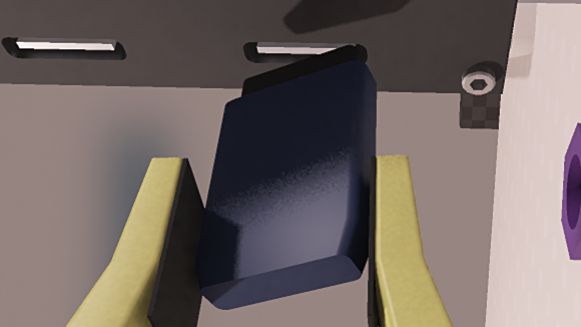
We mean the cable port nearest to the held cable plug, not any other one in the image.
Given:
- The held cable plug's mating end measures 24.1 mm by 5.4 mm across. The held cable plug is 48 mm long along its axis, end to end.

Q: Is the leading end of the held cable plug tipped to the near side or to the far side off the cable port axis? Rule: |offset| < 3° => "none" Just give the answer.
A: Far side

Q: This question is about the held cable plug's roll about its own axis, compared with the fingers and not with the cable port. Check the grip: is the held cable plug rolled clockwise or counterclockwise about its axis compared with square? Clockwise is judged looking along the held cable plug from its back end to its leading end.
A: Counterclockwise

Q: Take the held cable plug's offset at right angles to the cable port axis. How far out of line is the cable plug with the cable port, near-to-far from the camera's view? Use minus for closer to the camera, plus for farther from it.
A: -3.4 mm

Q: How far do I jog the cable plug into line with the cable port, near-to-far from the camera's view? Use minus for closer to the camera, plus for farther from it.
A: +3.4 mm

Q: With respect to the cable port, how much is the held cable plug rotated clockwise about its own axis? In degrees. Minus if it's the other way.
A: -21

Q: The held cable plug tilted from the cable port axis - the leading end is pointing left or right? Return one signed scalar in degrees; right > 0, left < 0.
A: -1

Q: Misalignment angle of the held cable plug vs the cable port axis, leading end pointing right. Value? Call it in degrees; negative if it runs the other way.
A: -1
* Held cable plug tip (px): [302, 71]
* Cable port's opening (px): [305, 53]
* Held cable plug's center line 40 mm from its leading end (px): [284, 240]
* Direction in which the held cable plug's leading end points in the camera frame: [0.00, -0.80, 0.60]
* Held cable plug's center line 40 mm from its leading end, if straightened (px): [277, 256]
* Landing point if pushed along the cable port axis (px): [306, 41]
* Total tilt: 7°
